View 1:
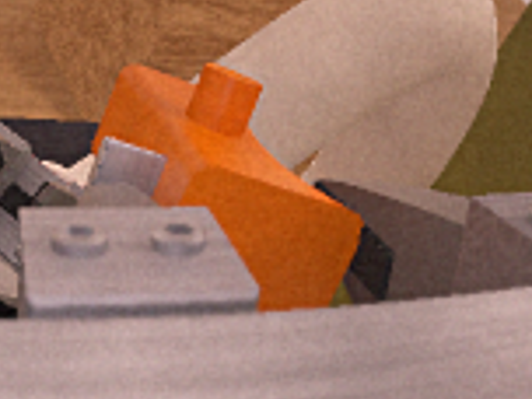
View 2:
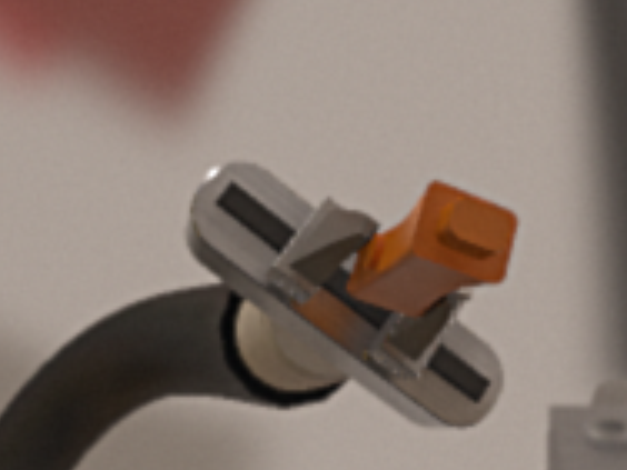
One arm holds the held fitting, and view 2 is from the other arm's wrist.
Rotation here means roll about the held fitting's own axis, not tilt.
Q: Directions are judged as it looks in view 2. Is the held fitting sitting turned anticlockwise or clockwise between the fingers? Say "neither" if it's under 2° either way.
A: Anticlockwise
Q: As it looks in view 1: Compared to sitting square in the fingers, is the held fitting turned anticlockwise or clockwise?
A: Clockwise
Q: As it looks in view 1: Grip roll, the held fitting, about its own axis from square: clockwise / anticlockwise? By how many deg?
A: 18.8° clockwise
